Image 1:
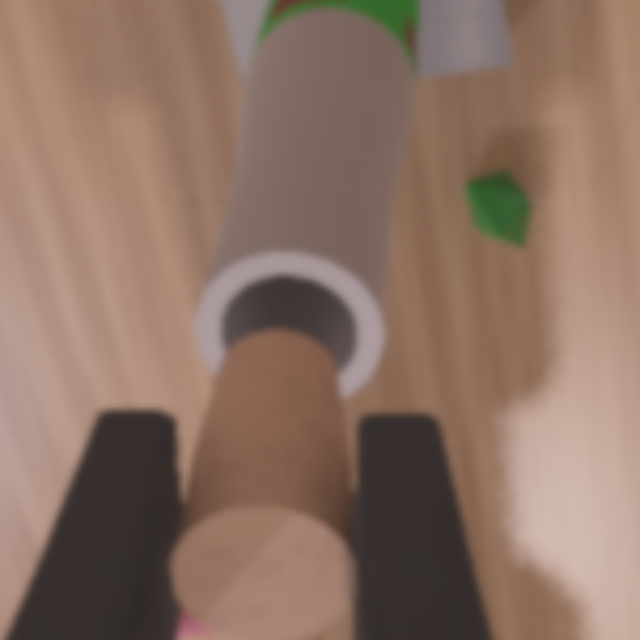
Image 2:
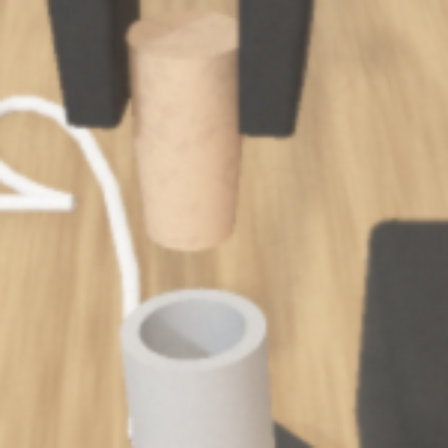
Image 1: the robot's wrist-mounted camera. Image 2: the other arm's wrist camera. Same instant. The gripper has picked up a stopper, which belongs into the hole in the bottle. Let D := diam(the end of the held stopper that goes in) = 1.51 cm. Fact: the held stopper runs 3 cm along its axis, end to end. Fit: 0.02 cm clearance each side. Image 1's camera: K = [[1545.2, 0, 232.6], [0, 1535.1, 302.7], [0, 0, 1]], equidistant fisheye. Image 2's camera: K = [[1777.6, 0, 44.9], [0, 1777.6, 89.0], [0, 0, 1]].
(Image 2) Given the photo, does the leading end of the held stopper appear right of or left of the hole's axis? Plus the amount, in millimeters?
1 mm right

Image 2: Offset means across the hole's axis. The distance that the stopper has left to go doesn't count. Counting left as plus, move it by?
1 mm
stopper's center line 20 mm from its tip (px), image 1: (268, 505)
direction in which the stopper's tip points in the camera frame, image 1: [0.07, -0.52, 0.85]
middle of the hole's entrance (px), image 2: (192, 328)
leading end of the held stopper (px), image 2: (190, 227)
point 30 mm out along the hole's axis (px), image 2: (175, 143)

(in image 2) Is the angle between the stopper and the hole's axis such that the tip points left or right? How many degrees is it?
3° left
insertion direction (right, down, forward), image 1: [0.12, -0.52, 0.84]
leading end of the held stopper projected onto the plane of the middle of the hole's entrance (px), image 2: (198, 314)
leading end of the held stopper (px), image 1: (278, 382)

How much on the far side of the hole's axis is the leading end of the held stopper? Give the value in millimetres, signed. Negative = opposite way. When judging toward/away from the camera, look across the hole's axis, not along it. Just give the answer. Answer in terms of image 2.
3
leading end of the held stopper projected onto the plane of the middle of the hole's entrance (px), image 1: (291, 306)

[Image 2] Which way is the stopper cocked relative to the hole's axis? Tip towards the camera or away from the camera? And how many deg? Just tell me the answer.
0°
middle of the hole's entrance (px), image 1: (288, 333)
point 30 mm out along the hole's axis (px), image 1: (259, 503)

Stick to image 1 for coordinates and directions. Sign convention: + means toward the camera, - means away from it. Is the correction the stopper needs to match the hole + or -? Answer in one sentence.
The correction is -.

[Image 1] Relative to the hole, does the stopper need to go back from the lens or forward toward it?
Back from the lens, 4 mm.

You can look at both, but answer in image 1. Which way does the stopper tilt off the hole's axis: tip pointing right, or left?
left
